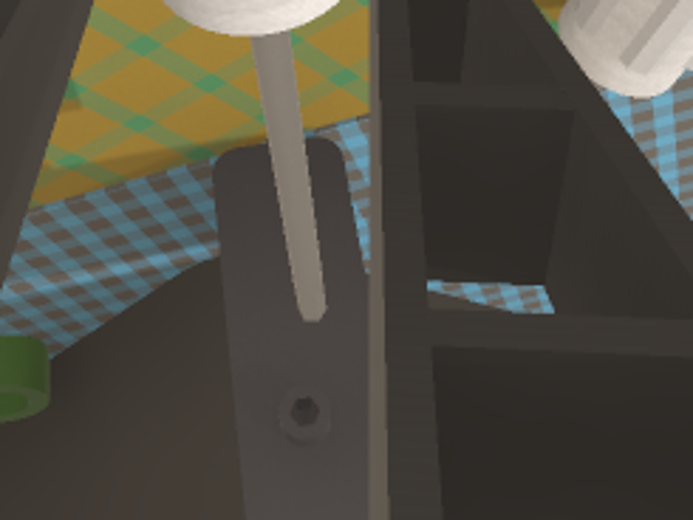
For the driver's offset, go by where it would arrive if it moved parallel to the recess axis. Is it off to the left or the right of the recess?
right

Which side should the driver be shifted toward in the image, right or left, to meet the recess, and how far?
Left, 2 mm

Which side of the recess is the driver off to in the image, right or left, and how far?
Right, 2 mm

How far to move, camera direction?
10 mm toward the camera.

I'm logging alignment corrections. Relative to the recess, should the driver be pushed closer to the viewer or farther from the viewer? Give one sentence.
It should be pushed closer to the viewer.

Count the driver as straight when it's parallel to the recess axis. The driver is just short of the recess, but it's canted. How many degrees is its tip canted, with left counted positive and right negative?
-3°

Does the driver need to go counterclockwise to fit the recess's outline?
Yes

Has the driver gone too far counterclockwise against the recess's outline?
No

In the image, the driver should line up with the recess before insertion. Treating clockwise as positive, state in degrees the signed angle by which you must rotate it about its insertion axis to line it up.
-11°
